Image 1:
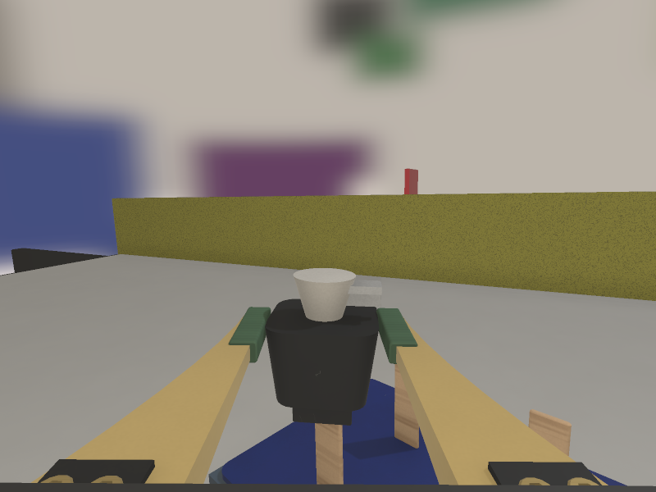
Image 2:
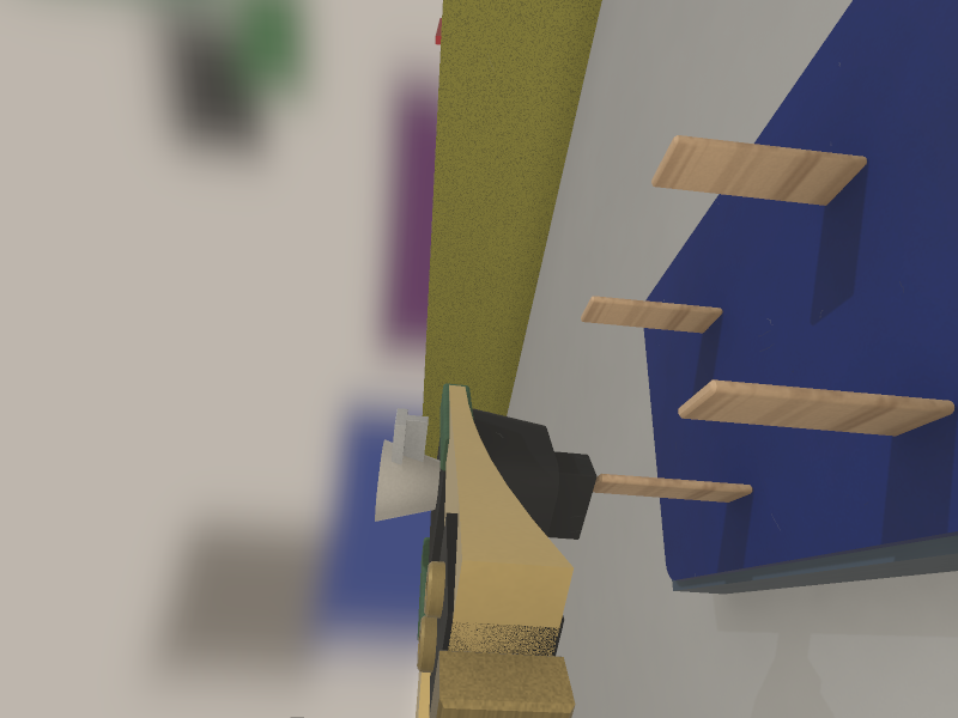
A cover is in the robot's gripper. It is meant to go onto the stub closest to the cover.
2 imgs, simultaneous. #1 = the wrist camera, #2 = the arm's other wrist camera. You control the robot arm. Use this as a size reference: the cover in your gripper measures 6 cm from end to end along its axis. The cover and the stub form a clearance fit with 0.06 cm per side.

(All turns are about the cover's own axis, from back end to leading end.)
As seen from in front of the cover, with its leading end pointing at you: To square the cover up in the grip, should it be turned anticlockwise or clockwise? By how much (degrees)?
clockwise, 5°
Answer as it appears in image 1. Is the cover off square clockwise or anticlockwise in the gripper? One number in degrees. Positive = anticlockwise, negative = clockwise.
-5
